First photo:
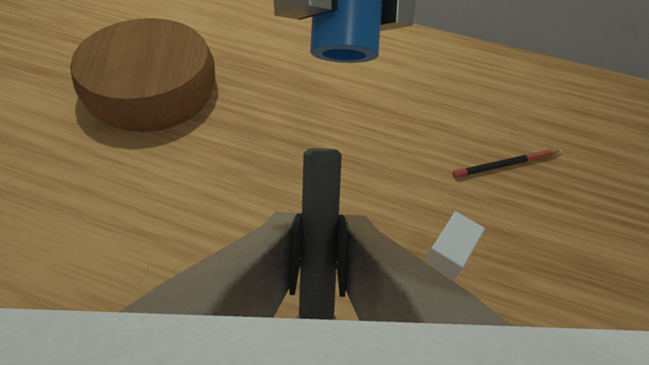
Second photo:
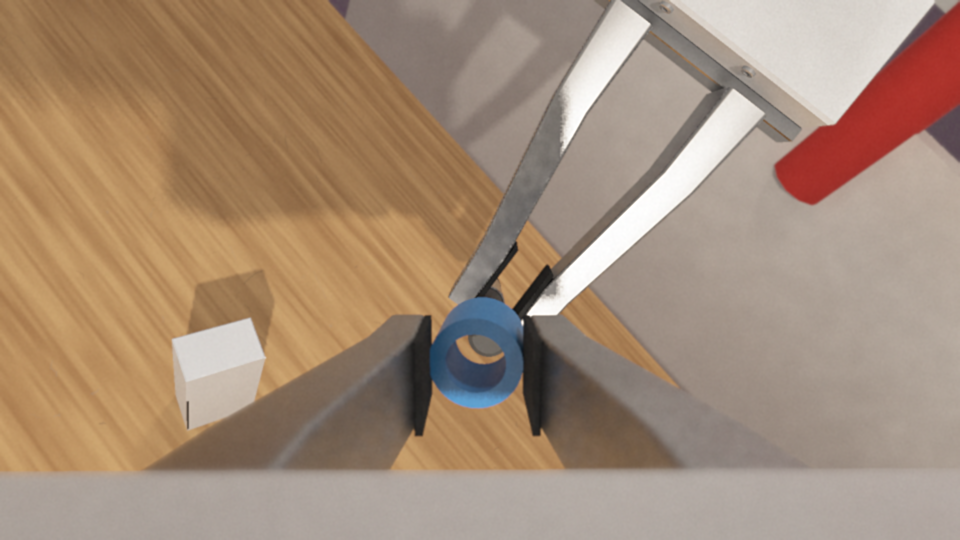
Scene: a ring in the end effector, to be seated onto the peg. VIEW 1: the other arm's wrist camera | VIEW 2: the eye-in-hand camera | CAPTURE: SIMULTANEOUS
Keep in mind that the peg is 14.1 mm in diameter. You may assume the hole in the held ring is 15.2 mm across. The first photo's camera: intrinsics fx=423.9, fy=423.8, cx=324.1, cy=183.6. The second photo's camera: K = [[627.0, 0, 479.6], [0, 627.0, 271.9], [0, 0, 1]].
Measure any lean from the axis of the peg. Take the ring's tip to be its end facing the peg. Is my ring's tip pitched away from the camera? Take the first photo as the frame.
No.
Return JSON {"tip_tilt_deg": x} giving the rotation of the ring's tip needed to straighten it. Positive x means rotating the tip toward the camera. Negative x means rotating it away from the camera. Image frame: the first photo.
{"tip_tilt_deg": -8.4}
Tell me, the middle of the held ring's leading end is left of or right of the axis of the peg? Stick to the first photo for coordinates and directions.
Right
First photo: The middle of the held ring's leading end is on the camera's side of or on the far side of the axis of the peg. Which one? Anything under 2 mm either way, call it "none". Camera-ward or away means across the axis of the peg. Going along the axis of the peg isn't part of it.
Camera's side
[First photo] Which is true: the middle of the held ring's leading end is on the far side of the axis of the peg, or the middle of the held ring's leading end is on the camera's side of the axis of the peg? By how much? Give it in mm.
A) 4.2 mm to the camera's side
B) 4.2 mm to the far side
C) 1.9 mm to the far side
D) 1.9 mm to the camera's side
A
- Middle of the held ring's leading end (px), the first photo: (344, 54)
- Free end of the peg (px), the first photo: (322, 149)
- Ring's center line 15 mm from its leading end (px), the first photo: (346, 10)
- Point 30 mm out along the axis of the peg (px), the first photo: (325, 65)
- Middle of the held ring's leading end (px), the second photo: (482, 337)
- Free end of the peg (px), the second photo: (489, 337)
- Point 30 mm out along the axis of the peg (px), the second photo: (491, 360)
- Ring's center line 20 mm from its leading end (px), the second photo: (475, 363)
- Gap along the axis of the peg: 33.2 mm
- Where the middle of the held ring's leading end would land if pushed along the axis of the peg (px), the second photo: (482, 316)
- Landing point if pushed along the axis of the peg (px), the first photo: (339, 151)
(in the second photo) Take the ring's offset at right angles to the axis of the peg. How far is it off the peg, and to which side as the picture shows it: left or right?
2.3 mm to the left
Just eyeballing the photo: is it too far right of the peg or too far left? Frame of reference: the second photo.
It's too far left.
